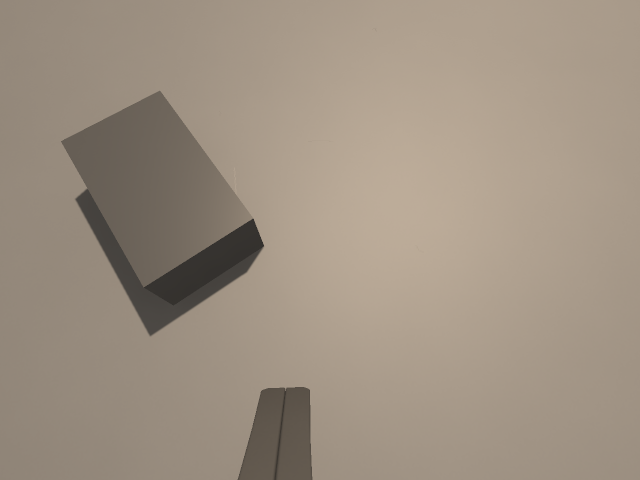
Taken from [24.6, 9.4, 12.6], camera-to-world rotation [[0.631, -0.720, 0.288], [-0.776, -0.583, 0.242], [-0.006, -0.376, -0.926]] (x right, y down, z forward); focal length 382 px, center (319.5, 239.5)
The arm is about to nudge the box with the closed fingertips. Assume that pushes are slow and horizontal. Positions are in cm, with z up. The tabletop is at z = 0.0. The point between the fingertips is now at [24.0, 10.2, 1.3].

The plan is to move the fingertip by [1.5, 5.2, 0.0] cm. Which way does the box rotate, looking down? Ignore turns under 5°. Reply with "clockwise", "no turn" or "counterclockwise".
no turn

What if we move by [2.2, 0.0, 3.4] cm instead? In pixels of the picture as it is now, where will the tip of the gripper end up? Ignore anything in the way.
[340, 304]

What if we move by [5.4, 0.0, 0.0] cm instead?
[398, 249]

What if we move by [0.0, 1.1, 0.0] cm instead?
[255, 365]
